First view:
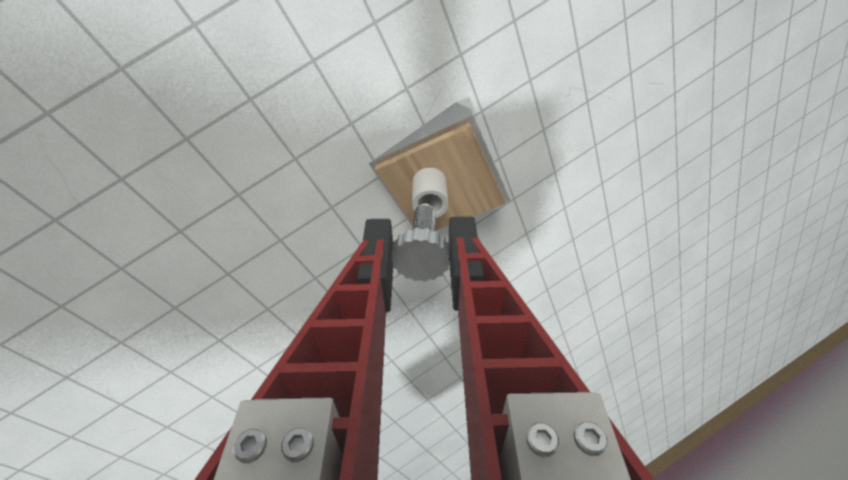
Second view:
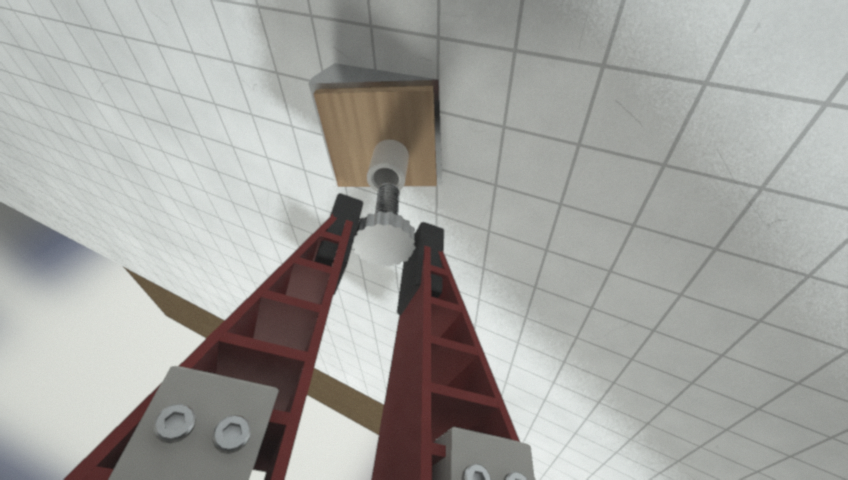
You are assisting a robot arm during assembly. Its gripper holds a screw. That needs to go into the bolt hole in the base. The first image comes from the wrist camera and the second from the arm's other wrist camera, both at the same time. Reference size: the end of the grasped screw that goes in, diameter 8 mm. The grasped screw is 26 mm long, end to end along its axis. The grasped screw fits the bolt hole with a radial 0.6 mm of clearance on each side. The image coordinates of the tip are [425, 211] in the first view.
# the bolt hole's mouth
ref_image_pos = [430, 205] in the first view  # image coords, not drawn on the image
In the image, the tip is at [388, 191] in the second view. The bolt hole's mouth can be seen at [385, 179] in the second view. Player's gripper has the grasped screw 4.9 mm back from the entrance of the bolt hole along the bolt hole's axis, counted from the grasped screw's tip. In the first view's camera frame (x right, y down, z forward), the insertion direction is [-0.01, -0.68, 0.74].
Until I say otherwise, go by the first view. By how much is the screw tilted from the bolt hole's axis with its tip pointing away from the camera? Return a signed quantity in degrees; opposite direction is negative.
0
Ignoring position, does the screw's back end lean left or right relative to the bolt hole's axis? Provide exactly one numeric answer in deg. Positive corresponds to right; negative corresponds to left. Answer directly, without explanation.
-4
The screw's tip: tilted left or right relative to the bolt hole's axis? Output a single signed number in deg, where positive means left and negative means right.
-4
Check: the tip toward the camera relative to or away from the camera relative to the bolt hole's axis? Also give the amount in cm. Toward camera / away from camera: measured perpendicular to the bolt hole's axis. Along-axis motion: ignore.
0.06 cm toward
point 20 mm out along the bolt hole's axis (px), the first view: [431, 240]
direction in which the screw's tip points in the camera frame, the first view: [0.06, -0.67, 0.74]
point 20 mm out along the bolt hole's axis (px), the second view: [377, 217]
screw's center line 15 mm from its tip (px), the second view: [386, 221]
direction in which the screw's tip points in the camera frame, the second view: [0.00, -0.73, 0.68]
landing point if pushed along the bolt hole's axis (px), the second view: [390, 182]
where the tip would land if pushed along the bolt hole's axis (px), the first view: [425, 203]
